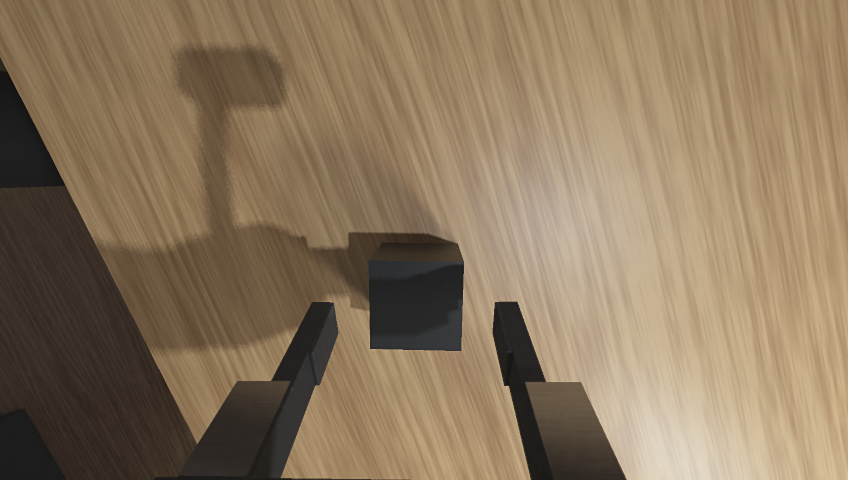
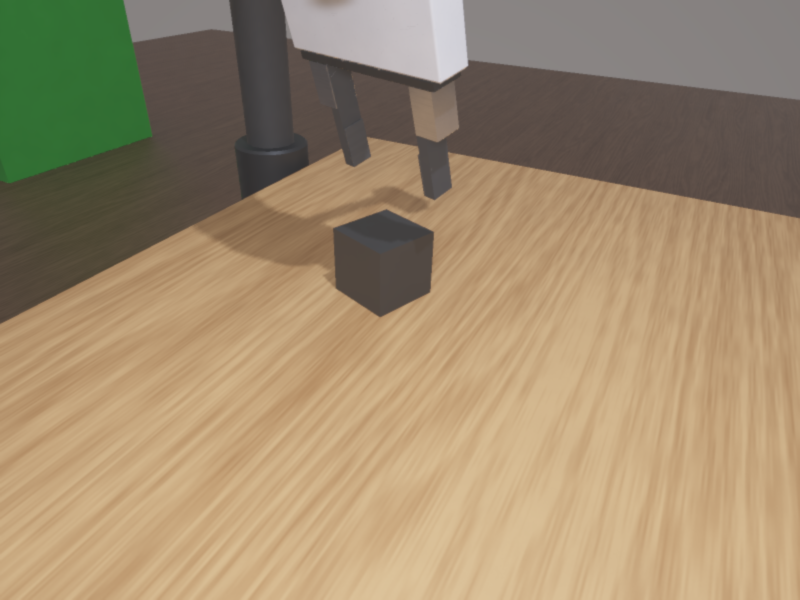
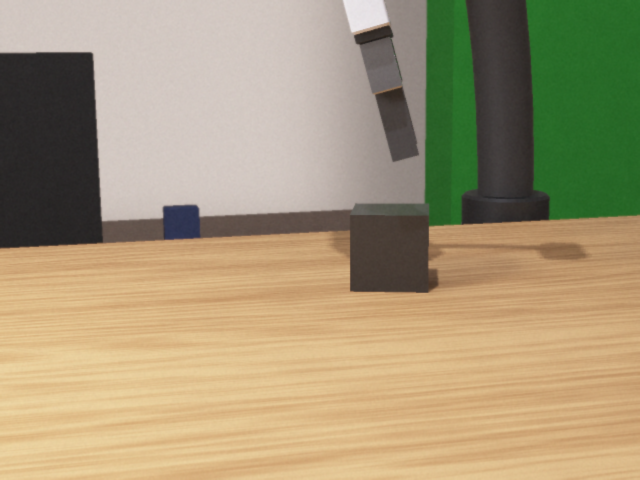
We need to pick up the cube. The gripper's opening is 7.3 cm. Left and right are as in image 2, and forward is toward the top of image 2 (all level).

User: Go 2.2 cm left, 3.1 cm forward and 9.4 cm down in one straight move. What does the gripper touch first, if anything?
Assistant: The cube
